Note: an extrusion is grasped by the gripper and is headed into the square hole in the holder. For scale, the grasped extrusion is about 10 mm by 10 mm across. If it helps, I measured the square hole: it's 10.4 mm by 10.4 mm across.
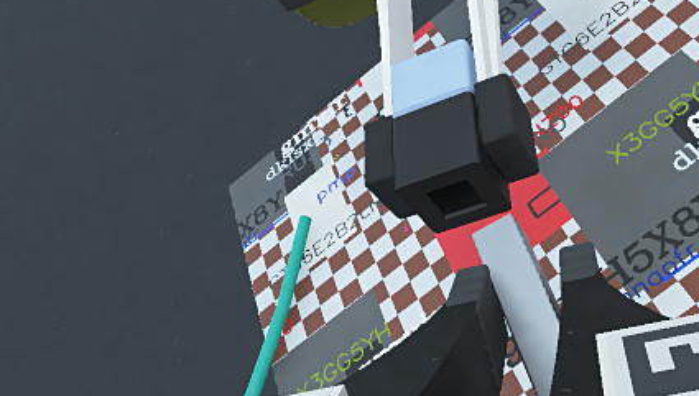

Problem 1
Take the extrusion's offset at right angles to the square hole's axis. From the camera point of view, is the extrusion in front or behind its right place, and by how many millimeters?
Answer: In front, 3.5 mm

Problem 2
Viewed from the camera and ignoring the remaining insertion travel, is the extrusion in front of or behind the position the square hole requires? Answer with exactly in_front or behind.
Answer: in_front

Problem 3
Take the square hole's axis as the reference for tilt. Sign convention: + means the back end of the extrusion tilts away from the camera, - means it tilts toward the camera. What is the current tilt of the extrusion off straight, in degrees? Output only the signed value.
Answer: -6

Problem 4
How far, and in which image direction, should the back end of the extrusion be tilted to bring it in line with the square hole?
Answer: 13° to the left

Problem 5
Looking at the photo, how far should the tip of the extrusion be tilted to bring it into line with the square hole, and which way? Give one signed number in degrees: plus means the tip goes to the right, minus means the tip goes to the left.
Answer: 13°

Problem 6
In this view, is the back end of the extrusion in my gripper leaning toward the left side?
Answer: No

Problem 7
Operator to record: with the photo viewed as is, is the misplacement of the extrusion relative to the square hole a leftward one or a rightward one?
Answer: Rightward

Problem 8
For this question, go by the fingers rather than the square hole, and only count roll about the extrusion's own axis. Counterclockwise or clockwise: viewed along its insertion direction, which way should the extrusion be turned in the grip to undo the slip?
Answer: It should be turned clockwise in the grip.

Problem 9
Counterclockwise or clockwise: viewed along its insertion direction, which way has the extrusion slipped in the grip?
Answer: It has slipped counterclockwise in the grip.

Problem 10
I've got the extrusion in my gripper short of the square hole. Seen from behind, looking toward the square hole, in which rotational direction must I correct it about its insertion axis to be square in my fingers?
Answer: Clockwise
